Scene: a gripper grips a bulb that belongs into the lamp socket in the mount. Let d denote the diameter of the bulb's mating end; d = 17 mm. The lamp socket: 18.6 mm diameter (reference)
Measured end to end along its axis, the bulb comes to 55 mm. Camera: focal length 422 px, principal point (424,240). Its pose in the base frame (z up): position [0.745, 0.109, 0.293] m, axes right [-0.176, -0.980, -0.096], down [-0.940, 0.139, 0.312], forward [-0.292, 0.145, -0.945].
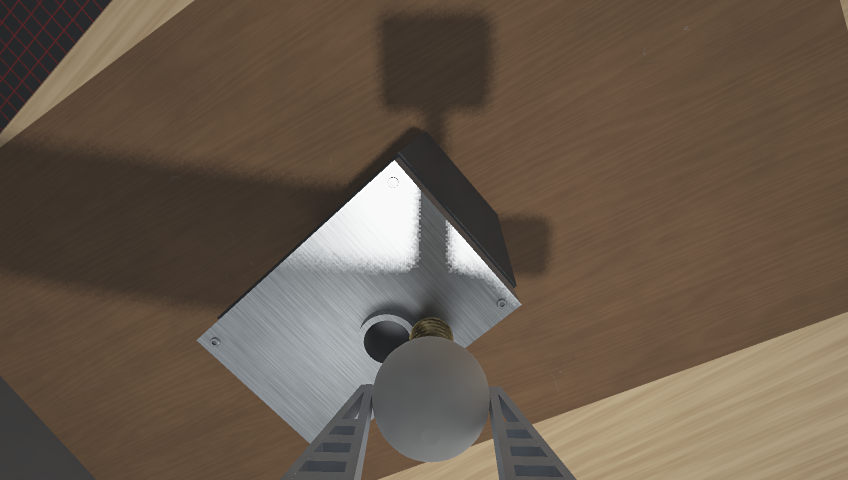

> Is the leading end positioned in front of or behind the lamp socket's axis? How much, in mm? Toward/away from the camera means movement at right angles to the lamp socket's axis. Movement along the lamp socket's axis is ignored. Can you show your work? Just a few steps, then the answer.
Leading end at (431,336), lamp socket at (387,342)
Gap along the axis ≈ 0.1 mm
Pushed straight in, it lands at (431,336)
Its miss has a component of 11.4 px toward the viewer
Scale that way ≈ 2.36 px/mm
Offset = 11.4 / 2.36 = 4.8 mm
So: in front, 4.8 mm
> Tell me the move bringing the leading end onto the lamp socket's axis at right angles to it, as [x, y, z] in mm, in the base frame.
[0.1, 17.1, 1.4]
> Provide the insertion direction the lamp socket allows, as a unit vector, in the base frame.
[-0.05, 0.08, -1.00]
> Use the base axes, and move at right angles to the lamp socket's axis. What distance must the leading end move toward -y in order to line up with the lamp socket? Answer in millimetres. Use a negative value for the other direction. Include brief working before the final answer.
Move to the right ≈ -16.5 mm, along [-0.29, -0.96, -0.07]
Move away from the viewer ≈ 4.8 mm, along [-0.96, 0.28, 0.07]
y: -16.5 × -0.96 + 4.8 × 0.28 = 17.2 mm
So: -17.2
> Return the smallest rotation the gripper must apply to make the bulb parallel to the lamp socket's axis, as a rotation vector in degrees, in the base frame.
[0, 0, 0]
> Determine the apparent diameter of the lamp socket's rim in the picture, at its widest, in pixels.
48 px
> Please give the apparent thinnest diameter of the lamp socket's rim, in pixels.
43 px
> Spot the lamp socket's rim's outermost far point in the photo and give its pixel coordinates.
(385,363)
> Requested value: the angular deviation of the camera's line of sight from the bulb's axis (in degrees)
27°
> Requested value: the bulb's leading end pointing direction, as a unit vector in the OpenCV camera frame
[0.02, -0.25, 0.97]
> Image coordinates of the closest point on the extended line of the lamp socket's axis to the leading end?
(387,342)
